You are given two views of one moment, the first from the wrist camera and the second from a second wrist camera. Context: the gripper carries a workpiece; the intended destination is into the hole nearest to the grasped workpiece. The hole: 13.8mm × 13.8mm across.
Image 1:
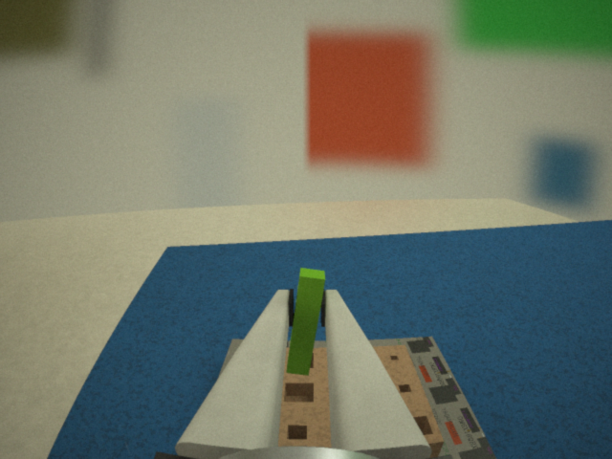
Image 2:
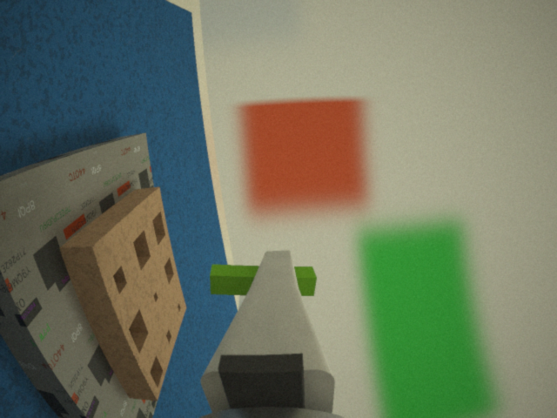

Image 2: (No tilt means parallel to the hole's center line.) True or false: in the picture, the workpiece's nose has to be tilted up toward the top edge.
False

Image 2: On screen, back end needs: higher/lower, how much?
Higher, 6°

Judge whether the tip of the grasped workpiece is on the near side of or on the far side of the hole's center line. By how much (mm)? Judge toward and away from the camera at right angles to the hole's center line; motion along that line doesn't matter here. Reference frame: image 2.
Far side, 1.4 mm

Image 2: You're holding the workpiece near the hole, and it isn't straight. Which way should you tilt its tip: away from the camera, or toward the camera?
away

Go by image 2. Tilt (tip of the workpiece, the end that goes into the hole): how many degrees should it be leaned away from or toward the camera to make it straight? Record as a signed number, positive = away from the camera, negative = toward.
7°
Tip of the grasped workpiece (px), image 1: [297, 367]
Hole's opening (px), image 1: [297, 432]
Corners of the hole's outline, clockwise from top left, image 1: [288, 425], [307, 425], [306, 439], [286, 439]
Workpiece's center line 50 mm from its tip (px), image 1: [309, 295]
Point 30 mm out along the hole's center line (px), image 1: [296, 404]
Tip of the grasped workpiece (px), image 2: [211, 279]
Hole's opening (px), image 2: [120, 279]
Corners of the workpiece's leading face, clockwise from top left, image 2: [212, 264], [212, 282], [210, 294], [209, 275]
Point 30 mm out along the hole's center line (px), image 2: [161, 278]
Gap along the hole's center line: 61.8 mm
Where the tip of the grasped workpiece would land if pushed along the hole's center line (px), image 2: [121, 281]
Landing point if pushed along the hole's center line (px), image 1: [299, 431]

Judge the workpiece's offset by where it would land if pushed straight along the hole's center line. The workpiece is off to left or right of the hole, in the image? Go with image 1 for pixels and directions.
Right
